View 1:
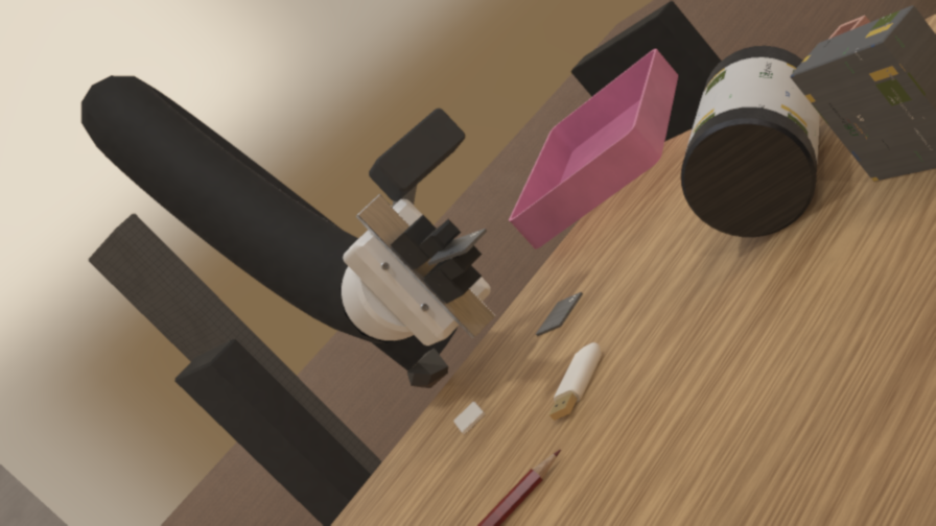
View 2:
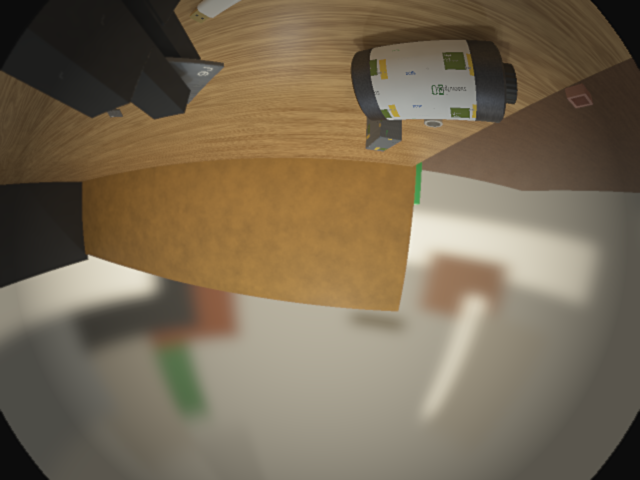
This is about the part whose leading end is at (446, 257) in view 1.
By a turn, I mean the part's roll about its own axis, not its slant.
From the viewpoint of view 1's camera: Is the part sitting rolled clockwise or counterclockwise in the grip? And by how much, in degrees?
Clockwise, 19°
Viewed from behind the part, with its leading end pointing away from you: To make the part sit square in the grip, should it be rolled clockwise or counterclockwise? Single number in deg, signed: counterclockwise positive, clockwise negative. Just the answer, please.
-19
